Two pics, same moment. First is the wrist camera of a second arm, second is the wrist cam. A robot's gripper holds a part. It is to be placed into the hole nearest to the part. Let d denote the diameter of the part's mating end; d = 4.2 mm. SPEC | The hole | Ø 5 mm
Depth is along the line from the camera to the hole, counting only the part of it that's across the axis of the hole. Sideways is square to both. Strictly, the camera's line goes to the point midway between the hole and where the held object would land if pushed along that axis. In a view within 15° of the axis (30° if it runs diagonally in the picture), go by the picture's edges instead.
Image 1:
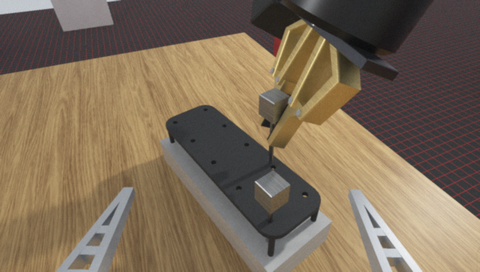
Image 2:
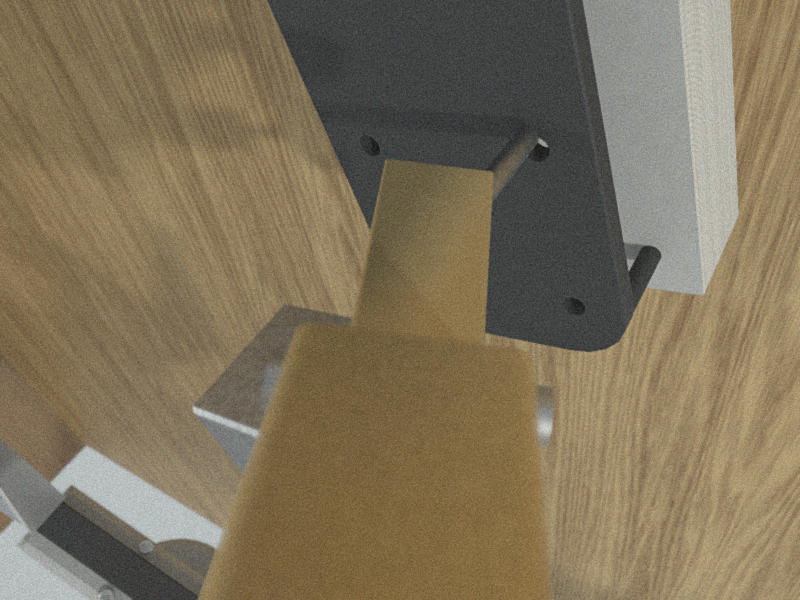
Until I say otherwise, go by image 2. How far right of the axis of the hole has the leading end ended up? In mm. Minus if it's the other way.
-2.6

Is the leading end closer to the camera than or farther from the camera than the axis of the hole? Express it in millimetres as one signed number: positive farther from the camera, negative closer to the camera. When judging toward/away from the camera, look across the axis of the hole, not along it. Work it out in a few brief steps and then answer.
Image 2: leading end at [528, 134], hole at [535, 149]
Image 1: leading end at [270, 163], hole at [273, 167]
Let g be the gap along the axis, d the offset away from image 2's camera, and s the offset to the right in image 2
s ≈ -2.6 mm
In image 2 it looks -1.2 mm out along the axis: 0.67 g + 0.74 d + 0.01 s = -1.2
In image 1 it looks 3.1 mm out along the axis: 0.69 g - 0.72 d + 0.02 s = 3.1
Solving: g = 1.5 mm, d = -2.9 mm
So: -2.9

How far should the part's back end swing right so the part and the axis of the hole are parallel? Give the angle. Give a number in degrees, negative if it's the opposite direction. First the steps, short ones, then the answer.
Leading end at [528, 134]
10 mm back along its center line: [501, 168]
If it were straight, that would be at [501, 168]
The difference has a component of 0.0 px left
At about 6.24 px/mm, that's 0.0 / 6.24 = 0.0 mm
Its back end leans asin(0.0 / 10) = 0° that way
So: 0

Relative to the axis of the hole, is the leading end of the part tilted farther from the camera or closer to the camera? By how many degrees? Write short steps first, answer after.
If it were straight, the part would be seen about 42° from end-on
It's seen about 42° from end-on
Its back end leans 42 - 42 = 0°
So: 0 degrees
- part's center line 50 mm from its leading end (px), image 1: [273, 117]
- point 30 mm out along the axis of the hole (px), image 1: [275, 141]
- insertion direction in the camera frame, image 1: [0.01, 0.77, 0.64]
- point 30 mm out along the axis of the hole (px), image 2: [452, 261]
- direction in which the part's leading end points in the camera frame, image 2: [0.52, -0.67, 0.53]
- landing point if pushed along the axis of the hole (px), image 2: [531, 129]
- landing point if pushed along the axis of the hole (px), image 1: [270, 164]
